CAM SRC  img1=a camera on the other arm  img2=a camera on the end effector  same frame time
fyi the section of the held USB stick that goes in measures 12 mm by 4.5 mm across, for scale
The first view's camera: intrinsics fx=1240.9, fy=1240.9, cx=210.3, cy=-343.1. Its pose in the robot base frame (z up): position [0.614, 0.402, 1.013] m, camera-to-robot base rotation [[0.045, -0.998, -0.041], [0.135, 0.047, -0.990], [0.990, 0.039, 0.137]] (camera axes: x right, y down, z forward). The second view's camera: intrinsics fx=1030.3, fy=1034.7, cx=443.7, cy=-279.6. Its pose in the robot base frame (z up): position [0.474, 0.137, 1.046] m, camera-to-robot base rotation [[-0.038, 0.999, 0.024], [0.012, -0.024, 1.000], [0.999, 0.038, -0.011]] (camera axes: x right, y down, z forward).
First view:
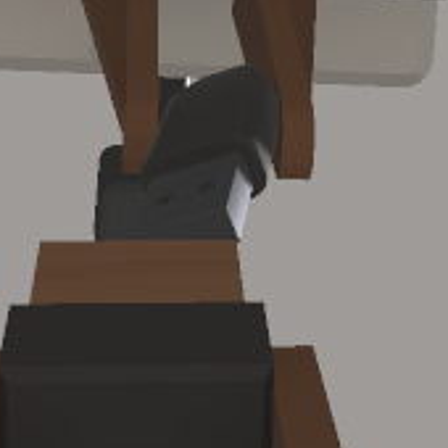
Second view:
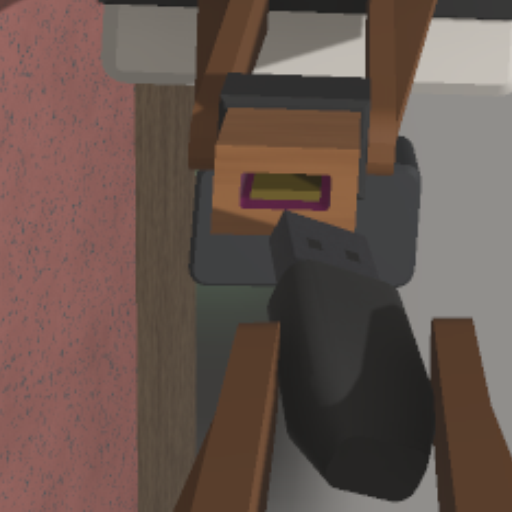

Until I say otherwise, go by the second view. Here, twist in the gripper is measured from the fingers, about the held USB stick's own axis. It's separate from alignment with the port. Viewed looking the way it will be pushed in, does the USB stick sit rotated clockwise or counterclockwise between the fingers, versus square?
clockwise

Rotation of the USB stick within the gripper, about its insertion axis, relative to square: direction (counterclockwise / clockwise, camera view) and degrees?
clockwise, 27.0°
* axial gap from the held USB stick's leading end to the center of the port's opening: 0.013 m
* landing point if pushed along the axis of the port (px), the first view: (187, 303)

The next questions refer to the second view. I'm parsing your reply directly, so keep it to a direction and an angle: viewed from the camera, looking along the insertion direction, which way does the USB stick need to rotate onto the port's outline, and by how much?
counterclockwise 23.7°

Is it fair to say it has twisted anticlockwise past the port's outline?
No
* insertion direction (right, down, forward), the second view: [-0.07, -0.03, 1.00]
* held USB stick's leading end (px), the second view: (317, 237)
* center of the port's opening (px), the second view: (285, 191)
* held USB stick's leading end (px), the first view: (183, 239)
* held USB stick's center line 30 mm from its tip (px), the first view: (225, 106)
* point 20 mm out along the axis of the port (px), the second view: (272, 272)
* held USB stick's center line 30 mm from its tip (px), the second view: (366, 425)

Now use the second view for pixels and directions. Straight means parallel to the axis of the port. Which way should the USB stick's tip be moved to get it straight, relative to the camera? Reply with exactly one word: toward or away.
away

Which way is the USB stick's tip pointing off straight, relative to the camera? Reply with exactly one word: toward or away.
toward
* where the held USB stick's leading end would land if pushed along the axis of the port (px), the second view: (322, 189)
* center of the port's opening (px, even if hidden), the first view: (137, 299)
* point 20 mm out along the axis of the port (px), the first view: (139, 204)
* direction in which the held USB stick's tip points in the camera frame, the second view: [-0.28, -0.14, 0.95]

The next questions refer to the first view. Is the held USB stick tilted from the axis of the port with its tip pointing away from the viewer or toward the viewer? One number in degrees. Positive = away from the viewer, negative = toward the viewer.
5.7

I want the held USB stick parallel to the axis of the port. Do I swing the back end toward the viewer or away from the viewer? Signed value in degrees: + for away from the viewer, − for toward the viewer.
5.7
